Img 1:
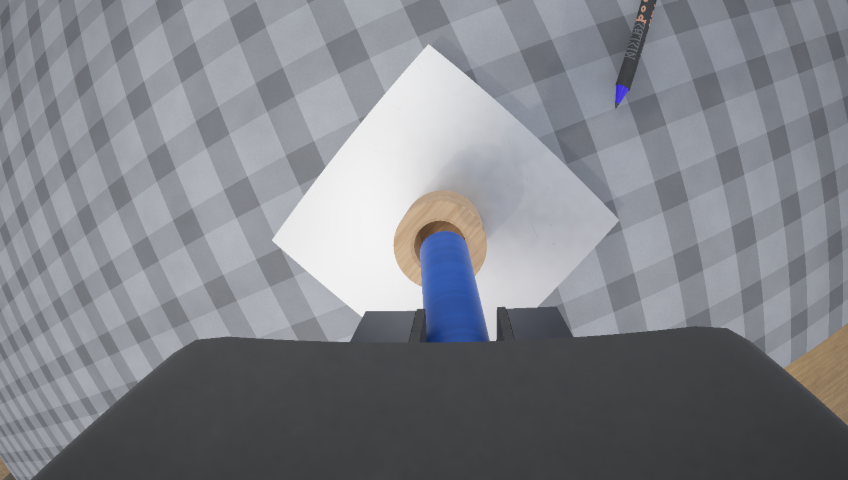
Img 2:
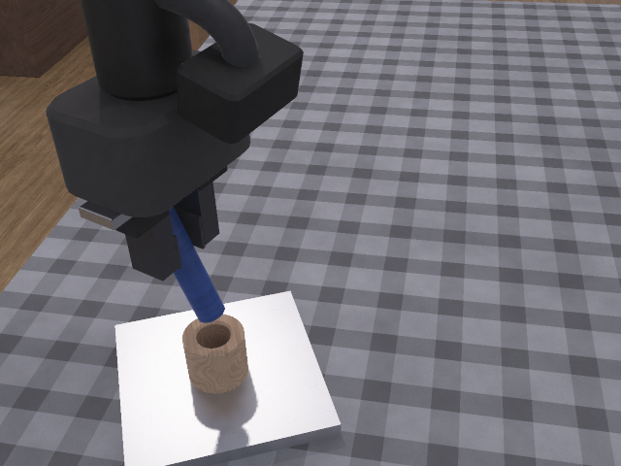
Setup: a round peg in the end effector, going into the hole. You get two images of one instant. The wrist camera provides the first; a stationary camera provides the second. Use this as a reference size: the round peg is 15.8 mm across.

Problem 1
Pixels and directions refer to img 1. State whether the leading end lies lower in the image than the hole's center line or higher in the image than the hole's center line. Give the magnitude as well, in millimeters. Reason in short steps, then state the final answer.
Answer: Leading end at (444, 252), hole at (439, 247)
Gap along the axis ≈ 19.4 mm
Pushed straight in, it lands at (445, 238)
Its miss has a component of 8.9 px up in the image
Scale that way ≈ 2.62 px/mm
Offset = 8.9 / 2.62 = 3.4 mm
Answer: Higher, 3.4 mm
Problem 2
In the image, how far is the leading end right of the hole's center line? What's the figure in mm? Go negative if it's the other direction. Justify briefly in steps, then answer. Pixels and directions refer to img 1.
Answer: Leading end at (444, 252), hole at (439, 247)
Gap along the axis ≈ 19.4 mm
Pushed straight in, it lands at (445, 238)
Its miss has a component of 5.7 px right
Scale that way ≈ 2.7 px/mm
Offset = 5.7 / 2.7 = 2.1 mm
Answer: 2.1
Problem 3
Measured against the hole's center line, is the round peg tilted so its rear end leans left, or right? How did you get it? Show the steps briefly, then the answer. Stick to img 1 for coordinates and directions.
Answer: Leading end at (444, 252)
30 mm back along its center line: (452, 312)
If it were straight, that would be at (440, 283)
The difference has a component of 12.7 px right
At about 3.83 px/mm, that's 12.7 / 3.83 = 3.3 mm
Its rear end leans asin(3.3 / 30) = 6° that way, so its leading end points left
Answer: Right
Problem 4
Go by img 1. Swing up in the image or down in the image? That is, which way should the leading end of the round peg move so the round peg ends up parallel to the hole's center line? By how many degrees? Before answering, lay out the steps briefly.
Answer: Leading end at (444, 252)
30 mm back along its center line: (452, 312)
If it were straight, that would be at (440, 283)
The difference has a component of 30.5 px down in the image
At about 3.55 px/mm, that's 30.5 / 3.55 = 8.6 mm
Its rear end leans asin(8.6 / 30) = 17° that way, so its leading end points up in the image
Answer: Down, 17°
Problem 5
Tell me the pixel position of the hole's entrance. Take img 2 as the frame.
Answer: (213, 334)
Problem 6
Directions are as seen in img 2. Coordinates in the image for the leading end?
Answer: (211, 313)
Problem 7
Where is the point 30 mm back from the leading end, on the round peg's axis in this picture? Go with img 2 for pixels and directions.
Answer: (188, 270)
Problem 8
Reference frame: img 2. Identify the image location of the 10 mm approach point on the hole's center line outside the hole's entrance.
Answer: (211, 321)
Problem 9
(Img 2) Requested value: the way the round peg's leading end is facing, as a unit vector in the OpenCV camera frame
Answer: [0.33, 0.80, 0.50]
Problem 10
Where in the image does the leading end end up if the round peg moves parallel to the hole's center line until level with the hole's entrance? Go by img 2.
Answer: (215, 338)
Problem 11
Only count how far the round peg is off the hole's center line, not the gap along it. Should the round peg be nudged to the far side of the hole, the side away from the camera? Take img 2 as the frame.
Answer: Yes
